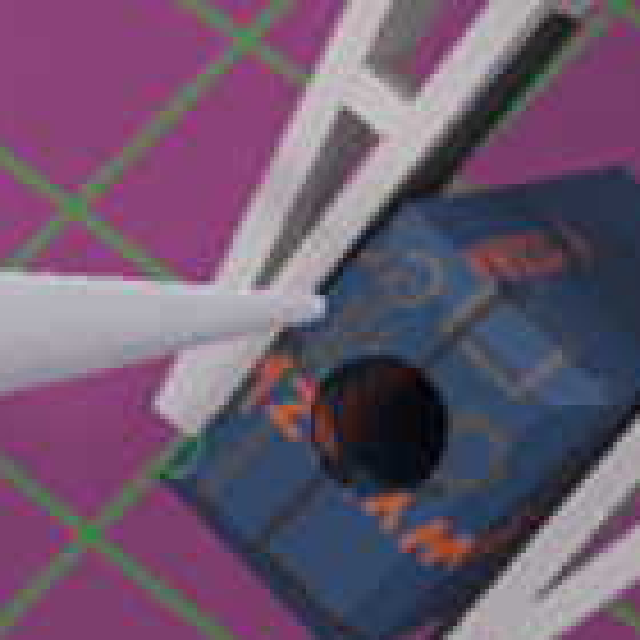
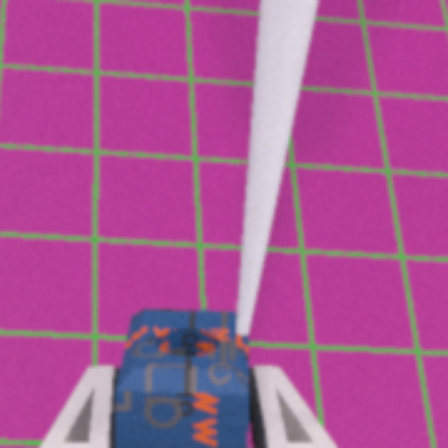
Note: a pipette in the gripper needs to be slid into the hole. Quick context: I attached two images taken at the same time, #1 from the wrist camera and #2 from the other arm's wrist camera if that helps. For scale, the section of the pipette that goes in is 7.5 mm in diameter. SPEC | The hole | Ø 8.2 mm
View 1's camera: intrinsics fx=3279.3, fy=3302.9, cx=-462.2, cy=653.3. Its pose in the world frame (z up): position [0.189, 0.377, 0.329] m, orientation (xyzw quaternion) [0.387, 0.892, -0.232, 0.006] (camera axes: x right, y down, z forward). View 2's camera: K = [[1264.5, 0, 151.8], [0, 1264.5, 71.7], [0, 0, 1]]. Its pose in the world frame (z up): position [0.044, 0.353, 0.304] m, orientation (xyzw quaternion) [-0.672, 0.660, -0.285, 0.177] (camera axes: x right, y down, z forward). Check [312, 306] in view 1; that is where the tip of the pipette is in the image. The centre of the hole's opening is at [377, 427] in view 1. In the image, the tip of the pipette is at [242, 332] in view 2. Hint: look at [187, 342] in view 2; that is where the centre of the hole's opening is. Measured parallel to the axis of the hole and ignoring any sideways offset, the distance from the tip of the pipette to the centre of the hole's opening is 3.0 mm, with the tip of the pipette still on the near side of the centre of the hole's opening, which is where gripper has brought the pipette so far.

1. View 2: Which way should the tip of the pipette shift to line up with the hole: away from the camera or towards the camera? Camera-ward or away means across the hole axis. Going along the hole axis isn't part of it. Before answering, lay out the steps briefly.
View 2: tip at [242, 332], hole at [187, 342]
View 1: tip at [312, 306], hole at [377, 427]
Let g be the gap along the axis, d the offset away from view 2's camera, and s the offset to the right in view 2
s ≈ 6.8 mm
In view 2 it looks 1.3 mm out along the axis: 0.91 g + 0.42 d - 0.01 s = 1.3
In view 1 it looks 1.1 mm out along the axis: 0.32 g + 0.85 d + 0.42 s = 1.1
Solving: g = 3.0 mm, d = -3.2 mm
Final answer: away
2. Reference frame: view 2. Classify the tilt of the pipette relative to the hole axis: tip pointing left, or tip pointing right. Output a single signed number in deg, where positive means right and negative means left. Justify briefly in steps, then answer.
Tip at [242, 332]
30 mm back along its center line: [275, 96]
If it were straight, that would be at [247, 96]
The difference has a component of 28.3 px right
At about 8.48 px/mm, that's 28.3 / 8.48 = 3.3 mm
Its rear end leans asin(3.3 / 30) = 6° that way, so its tip points left
Final answer: -6
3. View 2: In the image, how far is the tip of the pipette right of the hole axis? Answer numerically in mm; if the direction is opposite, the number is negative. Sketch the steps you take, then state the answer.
Tip at [242, 332], hole at [187, 342]
Gap along the axis ≈ 3.0 mm
Pushed straight in, it lands at [241, 355]
Its miss has a component of 54.3 px right
Scale that way ≈ 8.0 px/mm
Offset = 54.3 / 8.0 = 6.8 mm
Final answer: 6.8
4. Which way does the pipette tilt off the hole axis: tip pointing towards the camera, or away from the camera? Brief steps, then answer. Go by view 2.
If it were straight, the pipette would be seen about 65° from end-on
It's seen about 68° from end-on
Its rear end leans 68 - 65 = 3° away from the camera, so its tip points towards the camera
Final answer: towards
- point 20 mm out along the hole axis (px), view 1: [256, 471]
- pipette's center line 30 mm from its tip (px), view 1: [46, 328]
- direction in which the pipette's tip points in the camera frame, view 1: [0.62, -0.12, 0.78]
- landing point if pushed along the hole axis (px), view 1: [329, 302]
